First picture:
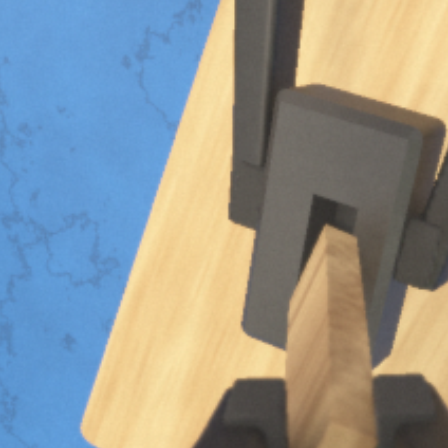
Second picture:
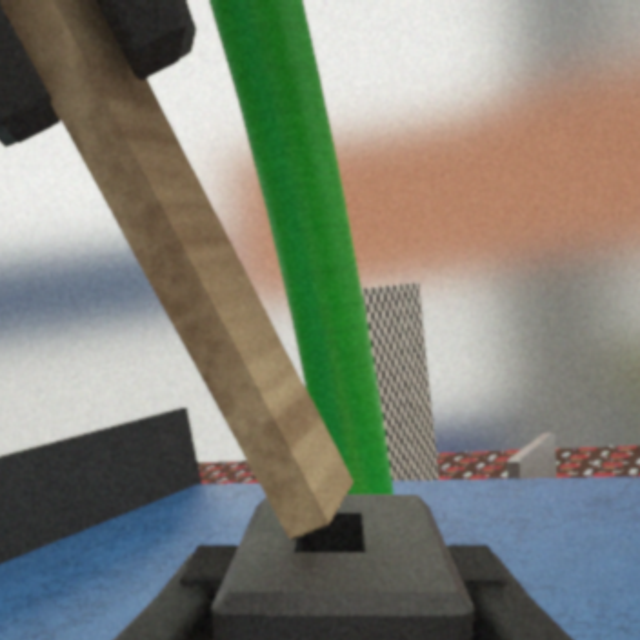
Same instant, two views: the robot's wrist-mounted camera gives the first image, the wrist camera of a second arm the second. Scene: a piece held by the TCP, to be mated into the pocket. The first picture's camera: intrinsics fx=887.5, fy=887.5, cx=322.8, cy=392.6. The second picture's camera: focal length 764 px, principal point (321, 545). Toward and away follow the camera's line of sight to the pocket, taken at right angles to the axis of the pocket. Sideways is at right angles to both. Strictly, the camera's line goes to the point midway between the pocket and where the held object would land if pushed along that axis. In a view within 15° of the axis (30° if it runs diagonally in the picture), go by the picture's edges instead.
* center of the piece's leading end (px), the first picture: (322, 269)
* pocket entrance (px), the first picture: (325, 251)
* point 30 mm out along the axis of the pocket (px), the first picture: (258, 289)
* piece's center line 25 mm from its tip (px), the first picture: (323, 316)
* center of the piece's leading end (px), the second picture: (324, 510)
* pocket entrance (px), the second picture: (330, 530)
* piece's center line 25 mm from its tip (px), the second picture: (253, 375)
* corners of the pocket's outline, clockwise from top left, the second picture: (301, 513), (362, 512), (365, 552), (293, 552)
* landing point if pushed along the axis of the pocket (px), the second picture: (324, 525)
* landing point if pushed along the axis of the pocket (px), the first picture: (327, 266)
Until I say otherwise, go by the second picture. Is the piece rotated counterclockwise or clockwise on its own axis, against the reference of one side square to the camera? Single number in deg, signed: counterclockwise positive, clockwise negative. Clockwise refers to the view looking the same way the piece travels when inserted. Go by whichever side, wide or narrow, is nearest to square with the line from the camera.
-21
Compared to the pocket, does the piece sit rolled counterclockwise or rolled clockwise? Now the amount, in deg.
13° clockwise
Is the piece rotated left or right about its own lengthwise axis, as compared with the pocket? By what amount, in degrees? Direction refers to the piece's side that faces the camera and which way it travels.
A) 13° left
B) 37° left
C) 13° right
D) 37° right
A
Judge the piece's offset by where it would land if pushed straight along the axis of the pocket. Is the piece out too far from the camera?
Yes
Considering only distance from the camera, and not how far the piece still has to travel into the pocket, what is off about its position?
It is too far from the camera
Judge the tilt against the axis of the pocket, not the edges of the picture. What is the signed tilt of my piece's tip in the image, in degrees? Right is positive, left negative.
27°
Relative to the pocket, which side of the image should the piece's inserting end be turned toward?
Left
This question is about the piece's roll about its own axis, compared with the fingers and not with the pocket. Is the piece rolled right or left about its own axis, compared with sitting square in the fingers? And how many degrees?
26° left
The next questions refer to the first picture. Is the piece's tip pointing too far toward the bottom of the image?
No
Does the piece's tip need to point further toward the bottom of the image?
Yes
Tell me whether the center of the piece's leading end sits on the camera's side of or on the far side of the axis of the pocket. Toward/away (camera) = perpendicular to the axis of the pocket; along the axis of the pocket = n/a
far side
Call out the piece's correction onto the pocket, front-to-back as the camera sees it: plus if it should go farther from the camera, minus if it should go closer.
-1.4 mm
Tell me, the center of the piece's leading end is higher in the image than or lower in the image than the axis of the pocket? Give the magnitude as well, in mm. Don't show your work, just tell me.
3.1 mm lower
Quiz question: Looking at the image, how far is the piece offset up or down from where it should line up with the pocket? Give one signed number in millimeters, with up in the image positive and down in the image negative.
-3.1 mm
